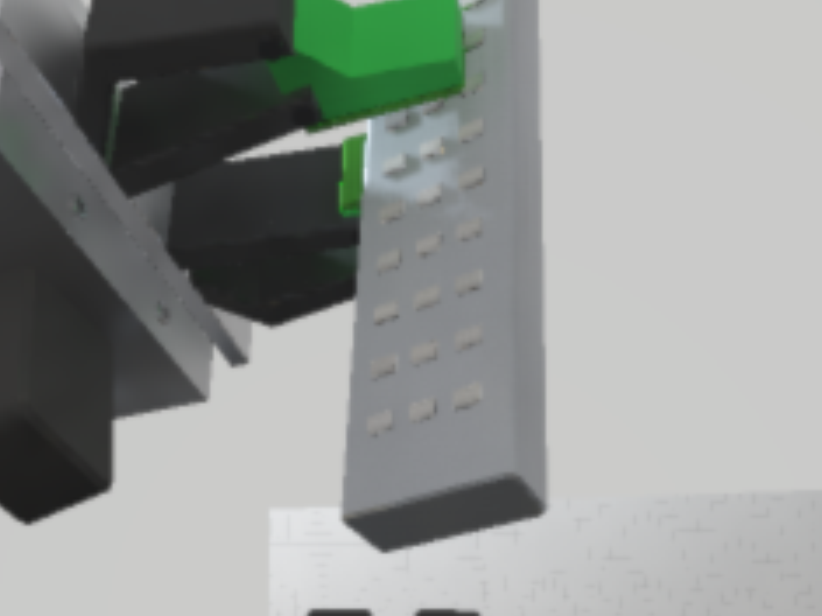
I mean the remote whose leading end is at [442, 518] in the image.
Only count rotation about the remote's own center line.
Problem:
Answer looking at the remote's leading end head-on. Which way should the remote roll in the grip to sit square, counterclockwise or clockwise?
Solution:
Clockwise

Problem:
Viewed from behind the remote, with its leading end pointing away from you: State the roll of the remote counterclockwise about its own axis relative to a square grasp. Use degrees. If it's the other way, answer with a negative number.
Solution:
-12

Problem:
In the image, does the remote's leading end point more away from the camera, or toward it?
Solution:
Toward
